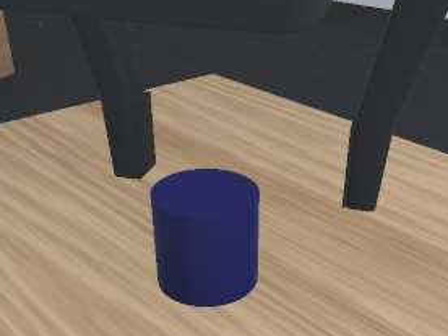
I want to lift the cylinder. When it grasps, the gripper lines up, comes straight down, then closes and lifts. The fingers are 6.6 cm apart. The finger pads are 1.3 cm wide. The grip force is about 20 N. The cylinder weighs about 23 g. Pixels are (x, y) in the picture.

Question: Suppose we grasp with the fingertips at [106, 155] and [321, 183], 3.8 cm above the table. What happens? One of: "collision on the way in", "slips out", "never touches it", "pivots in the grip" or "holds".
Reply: never touches it
